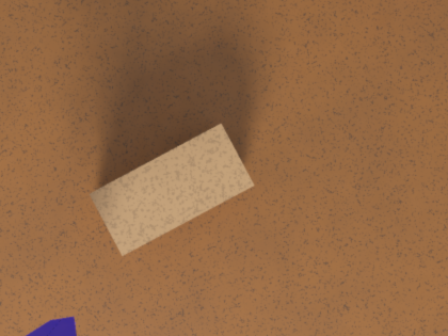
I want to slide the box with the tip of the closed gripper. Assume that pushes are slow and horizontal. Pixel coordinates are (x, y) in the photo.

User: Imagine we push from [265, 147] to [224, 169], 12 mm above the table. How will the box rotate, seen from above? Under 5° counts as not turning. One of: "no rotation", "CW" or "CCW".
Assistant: no rotation
